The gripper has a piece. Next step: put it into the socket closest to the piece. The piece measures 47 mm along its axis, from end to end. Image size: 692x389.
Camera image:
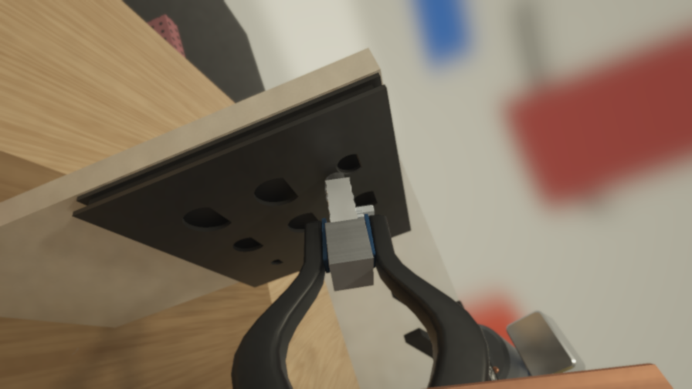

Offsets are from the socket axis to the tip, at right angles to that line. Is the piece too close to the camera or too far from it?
Too far

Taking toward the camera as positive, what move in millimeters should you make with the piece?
5.3 mm

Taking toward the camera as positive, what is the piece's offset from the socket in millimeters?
-5.3 mm

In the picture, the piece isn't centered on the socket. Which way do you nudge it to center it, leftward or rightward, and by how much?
Rightward, 8.2 mm

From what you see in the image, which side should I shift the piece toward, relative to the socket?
The right

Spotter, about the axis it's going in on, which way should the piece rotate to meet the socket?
Counterclockwise

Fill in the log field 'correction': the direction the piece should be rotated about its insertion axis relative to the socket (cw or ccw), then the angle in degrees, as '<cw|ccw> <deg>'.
ccw 14

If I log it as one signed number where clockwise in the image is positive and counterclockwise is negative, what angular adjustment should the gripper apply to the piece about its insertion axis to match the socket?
-14°

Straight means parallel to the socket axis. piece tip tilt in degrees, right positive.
5

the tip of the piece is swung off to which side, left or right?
right

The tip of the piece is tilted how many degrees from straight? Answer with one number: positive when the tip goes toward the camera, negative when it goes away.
-15°
